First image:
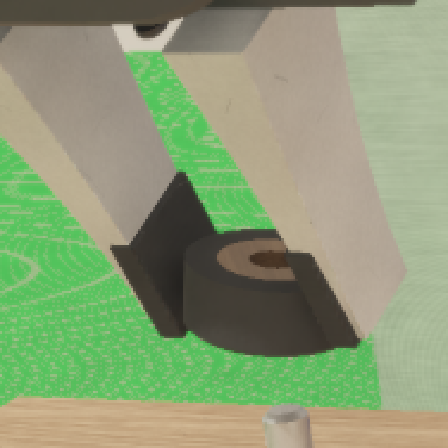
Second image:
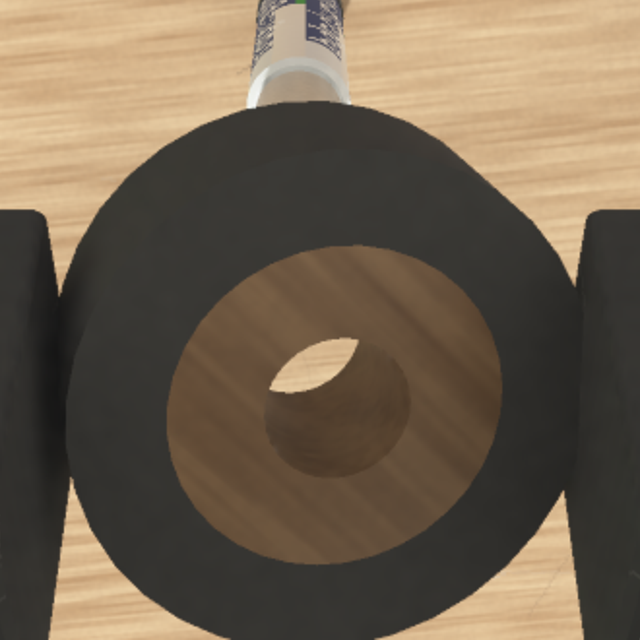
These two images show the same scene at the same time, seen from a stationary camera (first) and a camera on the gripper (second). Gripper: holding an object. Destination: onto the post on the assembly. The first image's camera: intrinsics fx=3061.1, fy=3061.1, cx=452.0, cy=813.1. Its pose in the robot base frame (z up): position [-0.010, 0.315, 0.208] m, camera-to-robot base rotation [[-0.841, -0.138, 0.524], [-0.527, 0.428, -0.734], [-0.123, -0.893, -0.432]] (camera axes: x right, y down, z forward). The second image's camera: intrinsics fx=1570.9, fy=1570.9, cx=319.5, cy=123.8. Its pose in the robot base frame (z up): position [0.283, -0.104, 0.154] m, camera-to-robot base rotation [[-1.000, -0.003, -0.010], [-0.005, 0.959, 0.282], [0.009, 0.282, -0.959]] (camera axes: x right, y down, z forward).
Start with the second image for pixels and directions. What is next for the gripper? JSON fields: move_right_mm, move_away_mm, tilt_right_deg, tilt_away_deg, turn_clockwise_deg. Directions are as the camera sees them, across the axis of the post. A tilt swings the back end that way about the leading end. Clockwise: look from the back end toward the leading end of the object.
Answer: {"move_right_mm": 0.0, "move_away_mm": 0.0, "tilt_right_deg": -12, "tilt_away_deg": 2, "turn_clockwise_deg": 0}
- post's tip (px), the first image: (284, 408)
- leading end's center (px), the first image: (271, 325)
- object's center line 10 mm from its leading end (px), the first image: (273, 266)
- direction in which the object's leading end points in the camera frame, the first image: [-0.07, 0.86, 0.51]
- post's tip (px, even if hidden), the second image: (297, 245)
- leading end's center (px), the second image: (295, 330)
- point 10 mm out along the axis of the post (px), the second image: (296, 302)
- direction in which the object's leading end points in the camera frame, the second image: [-0.22, -0.25, 0.94]
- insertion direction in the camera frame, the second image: [-0.01, -0.28, 0.96]
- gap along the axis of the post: 14.1 mm
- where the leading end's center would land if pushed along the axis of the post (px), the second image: (296, 245)
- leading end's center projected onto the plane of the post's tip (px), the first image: (283, 408)
